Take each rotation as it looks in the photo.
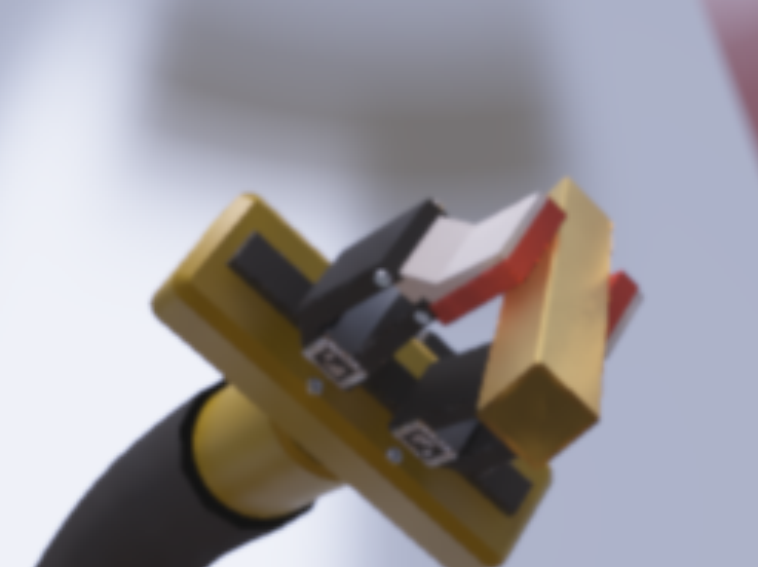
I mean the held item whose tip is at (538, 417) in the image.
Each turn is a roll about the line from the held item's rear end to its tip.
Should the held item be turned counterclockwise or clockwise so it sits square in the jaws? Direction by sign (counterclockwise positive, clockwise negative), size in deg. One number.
0.0
